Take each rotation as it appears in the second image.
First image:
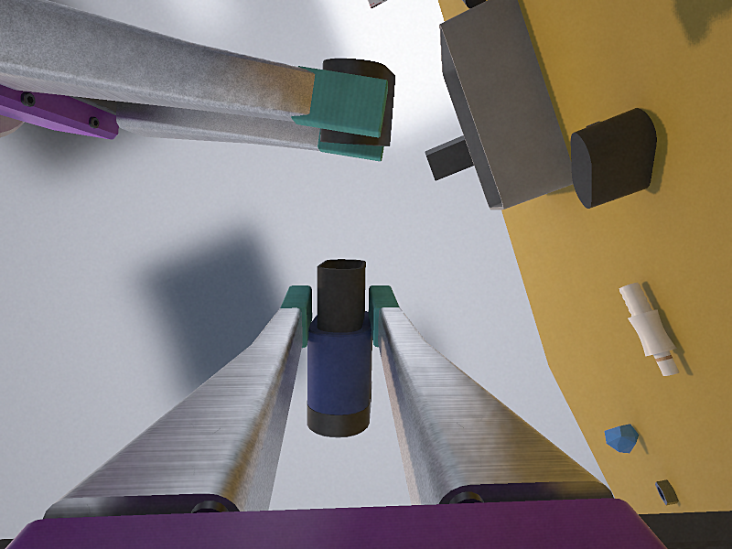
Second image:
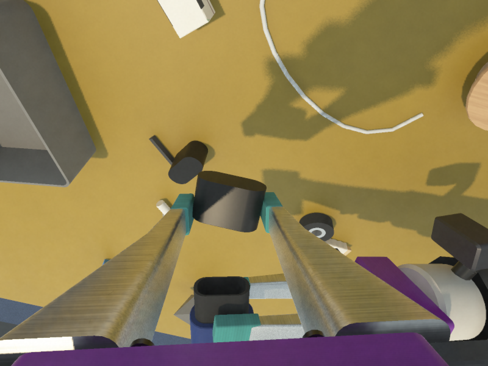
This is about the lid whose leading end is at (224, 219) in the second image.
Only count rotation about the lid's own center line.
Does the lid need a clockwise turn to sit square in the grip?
no
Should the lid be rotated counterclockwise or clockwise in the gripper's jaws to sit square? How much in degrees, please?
counterclockwise, 10 degrees
